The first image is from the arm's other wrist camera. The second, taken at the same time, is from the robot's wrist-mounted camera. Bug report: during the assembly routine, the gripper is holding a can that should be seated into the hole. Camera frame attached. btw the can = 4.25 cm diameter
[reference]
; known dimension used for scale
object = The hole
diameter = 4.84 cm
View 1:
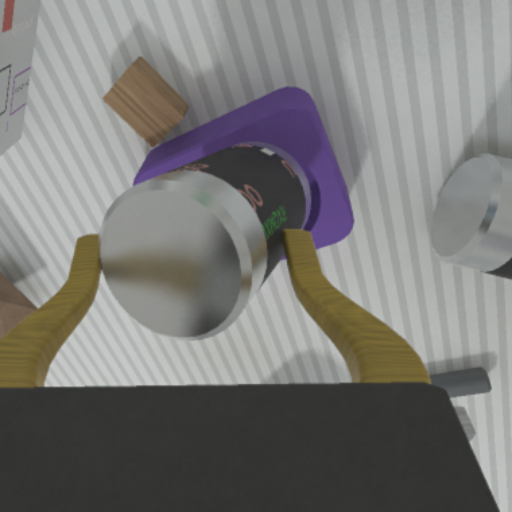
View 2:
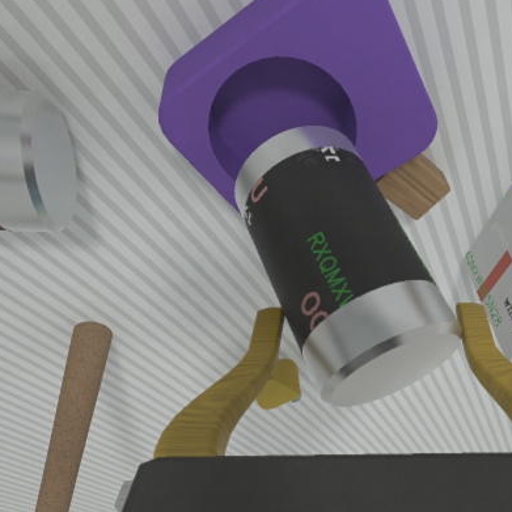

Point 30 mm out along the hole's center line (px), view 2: x=291, y=189
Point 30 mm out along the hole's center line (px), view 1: x=255, y=245
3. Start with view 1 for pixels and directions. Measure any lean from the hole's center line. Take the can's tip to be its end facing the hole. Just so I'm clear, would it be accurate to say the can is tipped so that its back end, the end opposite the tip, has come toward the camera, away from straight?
Yes
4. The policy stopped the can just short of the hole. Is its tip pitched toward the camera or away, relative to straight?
Its tip is pitched away from the camera.
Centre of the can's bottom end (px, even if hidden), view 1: x=254, y=198
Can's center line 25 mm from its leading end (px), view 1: x=232, y=215
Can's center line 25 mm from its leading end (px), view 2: x=325, y=234
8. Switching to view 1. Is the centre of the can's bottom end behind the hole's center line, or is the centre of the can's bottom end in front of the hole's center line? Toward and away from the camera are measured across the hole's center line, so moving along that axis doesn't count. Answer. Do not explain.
In front
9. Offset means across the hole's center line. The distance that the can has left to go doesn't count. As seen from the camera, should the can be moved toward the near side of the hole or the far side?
far
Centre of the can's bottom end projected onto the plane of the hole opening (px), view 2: x=293, y=159
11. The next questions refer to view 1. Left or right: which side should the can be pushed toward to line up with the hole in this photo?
right
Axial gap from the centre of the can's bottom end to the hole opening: 11 mm
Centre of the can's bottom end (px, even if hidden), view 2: x=295, y=177
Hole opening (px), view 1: x=258, y=205
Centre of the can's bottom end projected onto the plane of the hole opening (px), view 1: x=255, y=185
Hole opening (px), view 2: x=284, y=136
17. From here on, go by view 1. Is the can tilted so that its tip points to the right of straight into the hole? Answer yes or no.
yes
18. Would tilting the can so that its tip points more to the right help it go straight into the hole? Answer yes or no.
no
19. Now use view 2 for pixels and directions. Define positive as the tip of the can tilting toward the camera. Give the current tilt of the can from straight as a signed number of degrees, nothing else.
13
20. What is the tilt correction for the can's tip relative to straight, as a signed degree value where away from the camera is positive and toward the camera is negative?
+13°
